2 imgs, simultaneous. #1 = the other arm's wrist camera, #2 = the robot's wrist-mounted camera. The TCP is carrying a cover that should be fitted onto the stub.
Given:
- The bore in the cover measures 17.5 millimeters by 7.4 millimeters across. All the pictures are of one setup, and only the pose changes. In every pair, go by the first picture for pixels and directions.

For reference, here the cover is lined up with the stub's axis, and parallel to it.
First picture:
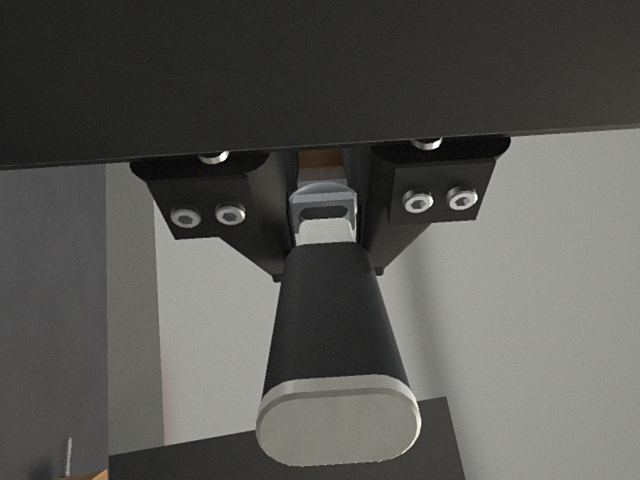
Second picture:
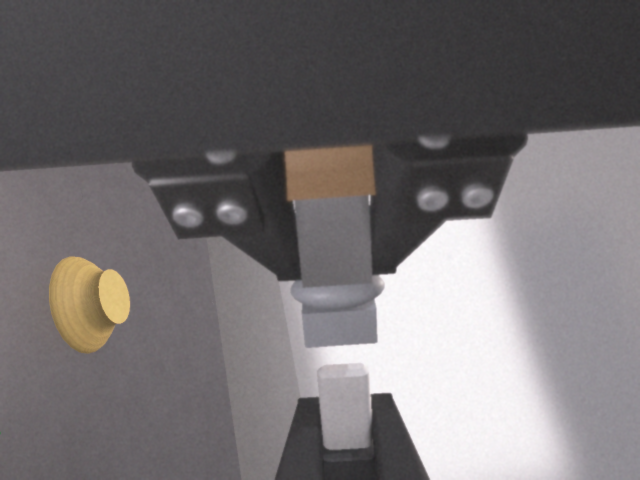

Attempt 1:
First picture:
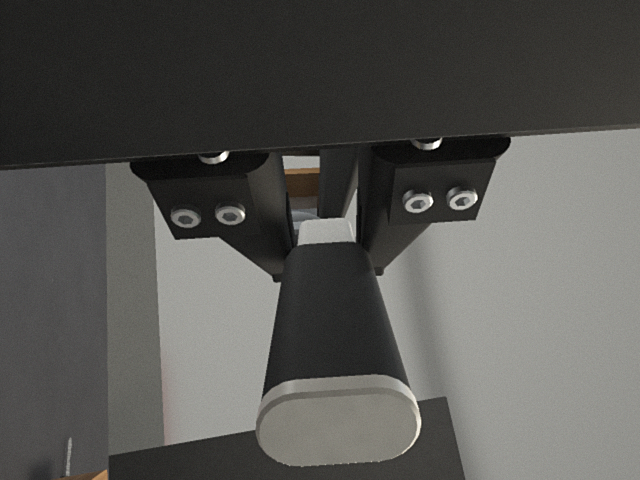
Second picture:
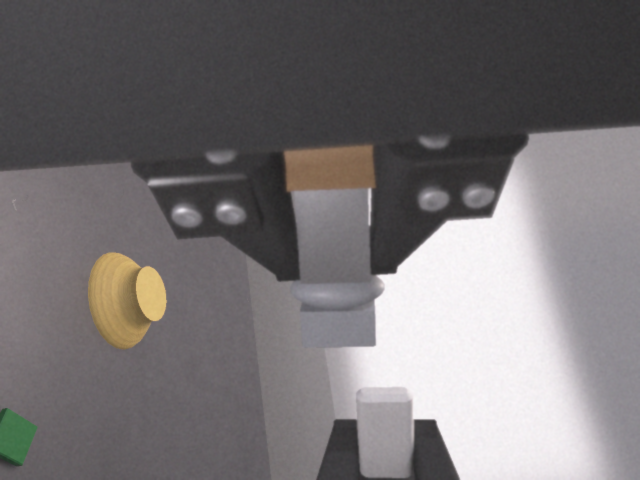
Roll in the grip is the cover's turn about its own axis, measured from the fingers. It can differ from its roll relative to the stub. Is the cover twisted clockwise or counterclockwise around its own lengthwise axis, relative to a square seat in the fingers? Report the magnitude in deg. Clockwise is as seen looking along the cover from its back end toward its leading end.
clockwise, 3°
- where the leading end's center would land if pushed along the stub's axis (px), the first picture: (288, 256)
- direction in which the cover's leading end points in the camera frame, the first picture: [0.00, 0.25, -0.97]

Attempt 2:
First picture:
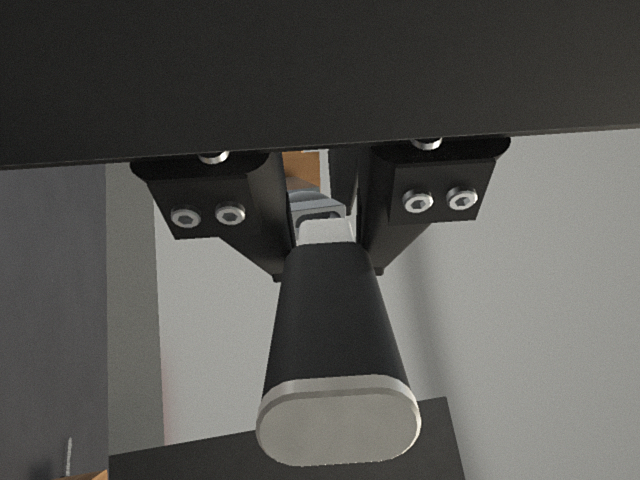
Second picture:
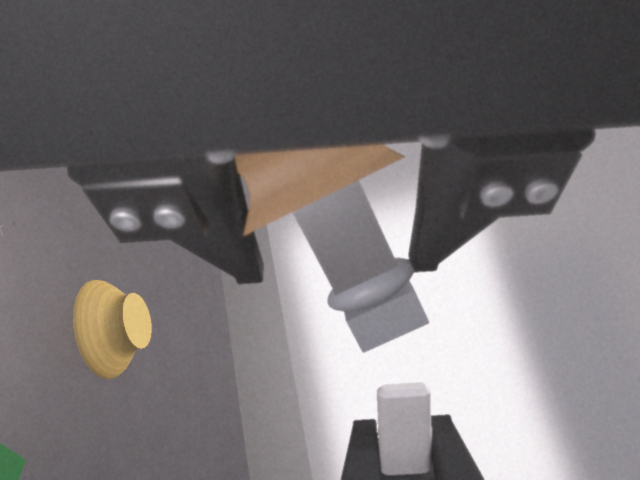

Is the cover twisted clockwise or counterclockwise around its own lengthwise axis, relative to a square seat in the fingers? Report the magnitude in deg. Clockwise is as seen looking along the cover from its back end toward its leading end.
counterclockwise, 2°
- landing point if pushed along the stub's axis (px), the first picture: (319, 238)
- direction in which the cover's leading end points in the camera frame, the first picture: [0.39, 0.27, -0.88]

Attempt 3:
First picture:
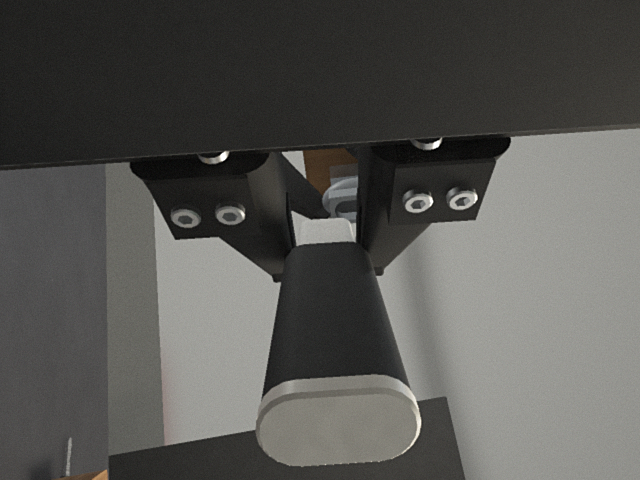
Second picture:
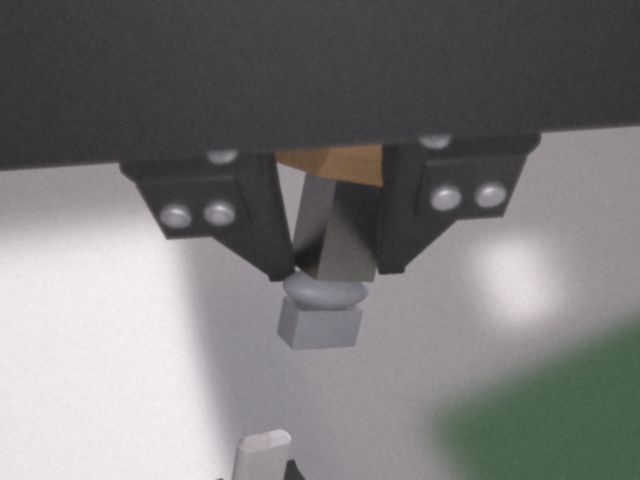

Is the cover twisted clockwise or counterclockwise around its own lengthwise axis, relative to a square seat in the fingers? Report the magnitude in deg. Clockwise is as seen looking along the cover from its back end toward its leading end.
counterclockwise, 30°
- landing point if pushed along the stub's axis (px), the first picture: (365, 231)
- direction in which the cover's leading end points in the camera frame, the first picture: [0.00, 0.32, -0.95]
